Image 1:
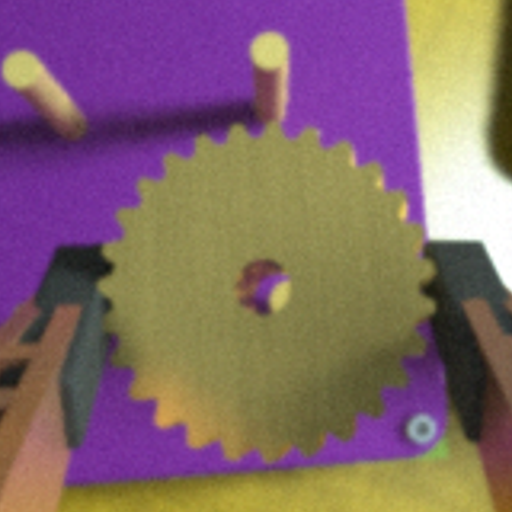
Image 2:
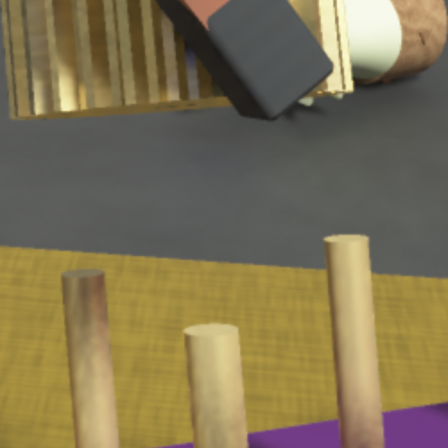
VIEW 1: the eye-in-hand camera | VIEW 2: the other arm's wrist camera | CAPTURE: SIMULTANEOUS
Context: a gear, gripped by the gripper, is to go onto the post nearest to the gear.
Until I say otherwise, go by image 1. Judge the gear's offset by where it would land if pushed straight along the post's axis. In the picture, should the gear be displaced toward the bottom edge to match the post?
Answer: No
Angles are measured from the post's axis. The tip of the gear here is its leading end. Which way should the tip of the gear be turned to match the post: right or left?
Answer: Left
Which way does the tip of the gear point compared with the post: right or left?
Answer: Right
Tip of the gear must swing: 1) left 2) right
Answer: 1
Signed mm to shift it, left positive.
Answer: -2 mm
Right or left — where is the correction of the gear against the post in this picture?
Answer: Right
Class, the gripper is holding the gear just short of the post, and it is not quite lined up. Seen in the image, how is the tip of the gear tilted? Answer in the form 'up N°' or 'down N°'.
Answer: down 2°
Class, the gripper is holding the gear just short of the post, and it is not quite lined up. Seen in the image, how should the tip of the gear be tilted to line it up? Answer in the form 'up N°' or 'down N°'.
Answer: up 2°
